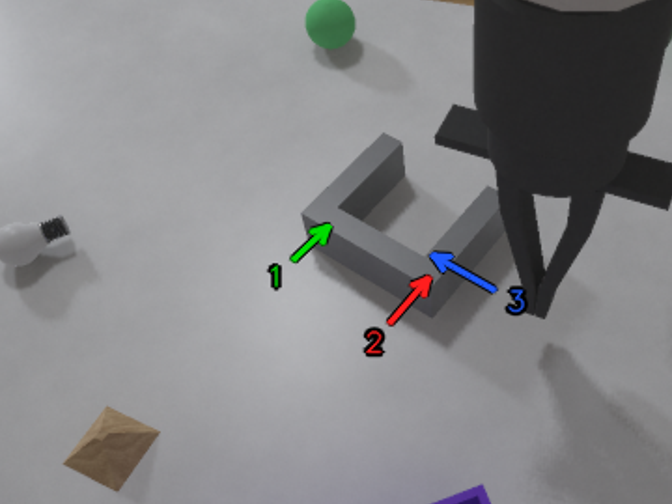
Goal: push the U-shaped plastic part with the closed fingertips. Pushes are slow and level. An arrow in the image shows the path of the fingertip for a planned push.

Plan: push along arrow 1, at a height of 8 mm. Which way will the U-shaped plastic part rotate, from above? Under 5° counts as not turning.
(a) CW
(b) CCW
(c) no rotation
a
